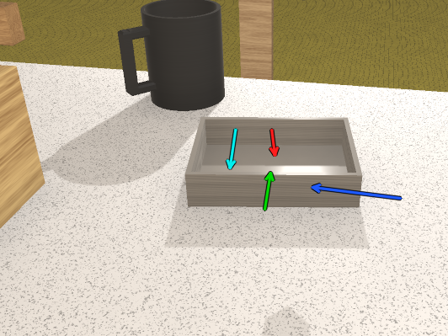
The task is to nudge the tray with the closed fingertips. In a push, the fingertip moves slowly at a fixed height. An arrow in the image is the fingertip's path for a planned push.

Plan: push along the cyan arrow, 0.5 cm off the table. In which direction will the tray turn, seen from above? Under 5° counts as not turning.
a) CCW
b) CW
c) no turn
a

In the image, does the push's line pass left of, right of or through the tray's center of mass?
Left of it

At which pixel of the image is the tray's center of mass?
(273, 164)

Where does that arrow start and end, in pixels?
From (235, 129) to (230, 167)
